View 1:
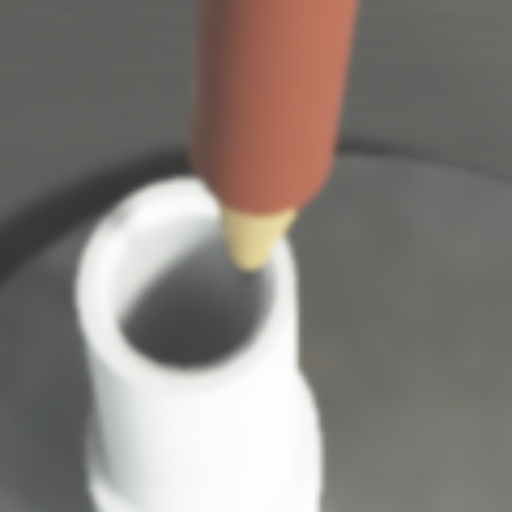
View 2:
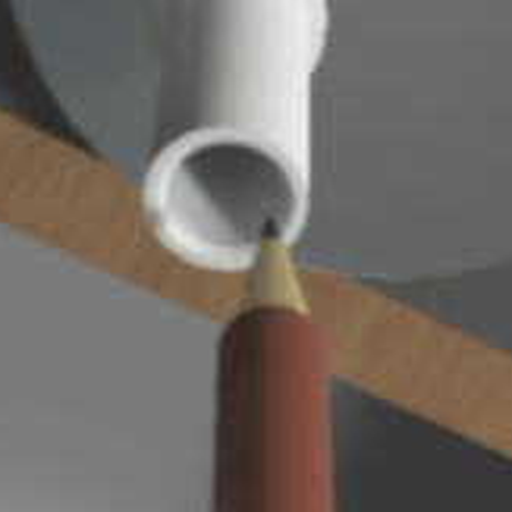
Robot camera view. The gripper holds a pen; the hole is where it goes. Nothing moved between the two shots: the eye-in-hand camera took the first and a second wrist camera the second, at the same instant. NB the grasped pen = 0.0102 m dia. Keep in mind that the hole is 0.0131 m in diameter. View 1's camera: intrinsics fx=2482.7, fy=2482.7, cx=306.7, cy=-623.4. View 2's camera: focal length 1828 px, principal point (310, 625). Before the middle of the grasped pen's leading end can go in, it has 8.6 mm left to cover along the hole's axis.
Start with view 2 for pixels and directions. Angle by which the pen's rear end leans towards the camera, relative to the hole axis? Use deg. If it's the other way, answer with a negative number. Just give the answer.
3.4
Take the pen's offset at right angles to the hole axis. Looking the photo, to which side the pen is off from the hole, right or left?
Right
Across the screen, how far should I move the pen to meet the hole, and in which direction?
5 mm to the left
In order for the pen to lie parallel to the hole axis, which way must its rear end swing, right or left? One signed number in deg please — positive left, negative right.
0.9
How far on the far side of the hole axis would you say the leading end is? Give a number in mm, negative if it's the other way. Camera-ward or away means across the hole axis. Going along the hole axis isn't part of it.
-3
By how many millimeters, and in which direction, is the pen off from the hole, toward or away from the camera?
3 mm toward the camera
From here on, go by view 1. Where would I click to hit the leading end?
(246, 279)
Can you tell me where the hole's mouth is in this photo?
(186, 285)
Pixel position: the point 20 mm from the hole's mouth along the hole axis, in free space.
(176, 186)
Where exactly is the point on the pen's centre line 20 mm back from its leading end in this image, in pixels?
(258, 172)
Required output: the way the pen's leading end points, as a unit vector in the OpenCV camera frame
[-0.06, 0.66, 0.75]
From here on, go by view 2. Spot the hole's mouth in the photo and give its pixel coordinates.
(226, 200)
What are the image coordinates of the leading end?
(270, 220)
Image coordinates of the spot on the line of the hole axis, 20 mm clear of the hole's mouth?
(219, 310)
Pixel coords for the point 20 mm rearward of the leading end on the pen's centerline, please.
(271, 326)
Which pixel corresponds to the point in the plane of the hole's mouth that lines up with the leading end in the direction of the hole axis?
(271, 176)
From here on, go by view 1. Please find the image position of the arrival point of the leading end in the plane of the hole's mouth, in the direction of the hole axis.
(248, 318)
